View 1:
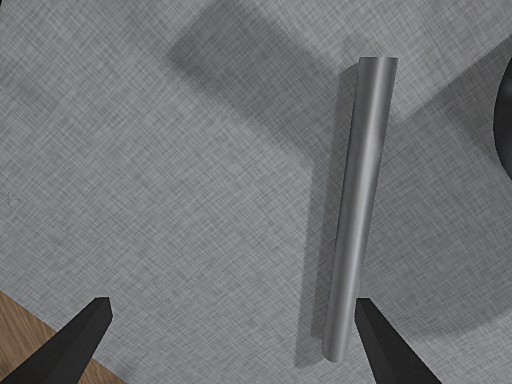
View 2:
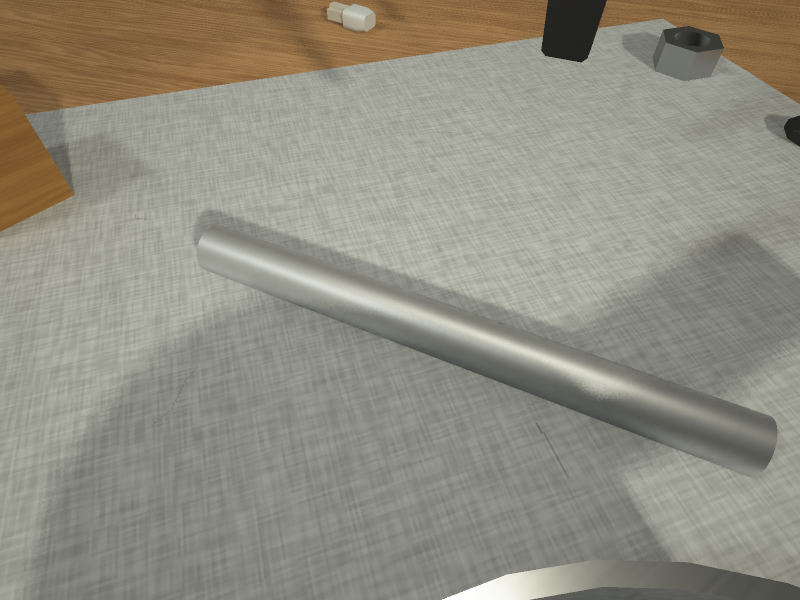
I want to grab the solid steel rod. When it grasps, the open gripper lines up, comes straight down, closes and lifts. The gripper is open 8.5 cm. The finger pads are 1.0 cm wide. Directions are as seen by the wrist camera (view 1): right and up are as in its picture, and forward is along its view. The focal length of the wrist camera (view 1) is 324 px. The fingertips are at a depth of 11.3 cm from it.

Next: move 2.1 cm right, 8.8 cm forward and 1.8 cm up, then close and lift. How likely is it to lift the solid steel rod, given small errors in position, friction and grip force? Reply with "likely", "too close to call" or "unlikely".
unlikely

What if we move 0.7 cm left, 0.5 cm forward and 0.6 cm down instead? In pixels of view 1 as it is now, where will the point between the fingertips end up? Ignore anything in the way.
(213, 319)

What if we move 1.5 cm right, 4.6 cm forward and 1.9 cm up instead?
(270, 235)

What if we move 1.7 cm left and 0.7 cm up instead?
(183, 287)
